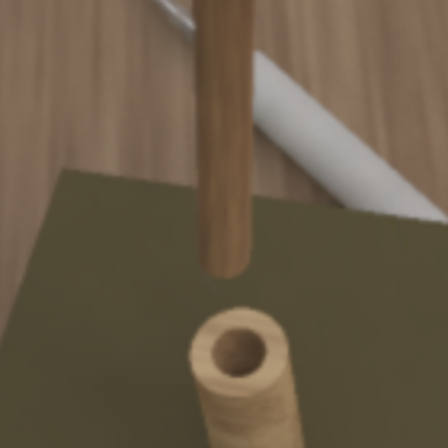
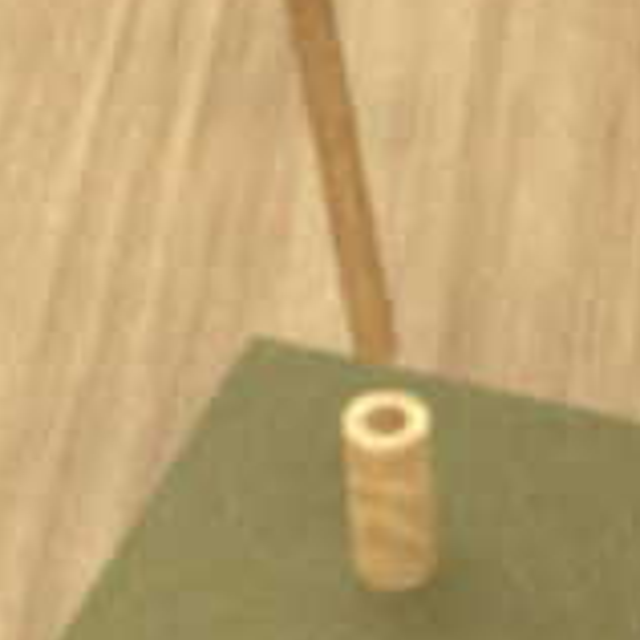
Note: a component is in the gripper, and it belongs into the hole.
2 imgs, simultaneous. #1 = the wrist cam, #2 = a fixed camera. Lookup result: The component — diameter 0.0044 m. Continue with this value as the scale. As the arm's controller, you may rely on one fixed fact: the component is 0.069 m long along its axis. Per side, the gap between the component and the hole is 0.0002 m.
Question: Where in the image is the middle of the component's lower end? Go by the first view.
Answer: (223, 254)

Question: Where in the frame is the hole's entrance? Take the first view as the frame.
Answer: (239, 352)

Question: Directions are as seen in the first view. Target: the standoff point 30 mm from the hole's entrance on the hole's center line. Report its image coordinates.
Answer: (198, 151)

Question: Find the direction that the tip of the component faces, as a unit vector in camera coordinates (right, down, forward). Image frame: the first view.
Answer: [0.00, 0.68, 0.74]

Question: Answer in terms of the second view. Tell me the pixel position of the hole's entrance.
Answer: (386, 419)

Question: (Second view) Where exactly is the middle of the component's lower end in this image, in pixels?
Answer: (376, 351)

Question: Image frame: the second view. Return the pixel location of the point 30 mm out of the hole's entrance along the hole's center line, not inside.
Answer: (369, 187)

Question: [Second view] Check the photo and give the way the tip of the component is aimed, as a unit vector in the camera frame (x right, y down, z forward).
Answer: [0.15, 0.79, 0.60]

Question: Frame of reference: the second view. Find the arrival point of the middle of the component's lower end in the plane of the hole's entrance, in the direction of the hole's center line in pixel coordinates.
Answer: (383, 437)

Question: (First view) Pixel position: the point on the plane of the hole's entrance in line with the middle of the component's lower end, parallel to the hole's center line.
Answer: (237, 325)

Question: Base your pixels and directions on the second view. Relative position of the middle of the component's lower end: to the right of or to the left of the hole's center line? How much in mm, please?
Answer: 0.4 mm left

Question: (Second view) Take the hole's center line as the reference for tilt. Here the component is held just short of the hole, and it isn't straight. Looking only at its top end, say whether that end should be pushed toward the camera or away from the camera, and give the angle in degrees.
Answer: Toward the camera, 4°

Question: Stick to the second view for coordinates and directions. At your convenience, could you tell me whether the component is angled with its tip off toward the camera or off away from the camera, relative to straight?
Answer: Toward

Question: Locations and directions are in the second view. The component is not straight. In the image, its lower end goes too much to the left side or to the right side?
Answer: right

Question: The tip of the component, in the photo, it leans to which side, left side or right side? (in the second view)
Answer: right

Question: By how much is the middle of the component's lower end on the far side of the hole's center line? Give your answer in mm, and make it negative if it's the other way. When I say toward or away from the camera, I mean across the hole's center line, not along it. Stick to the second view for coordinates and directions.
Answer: -2.6
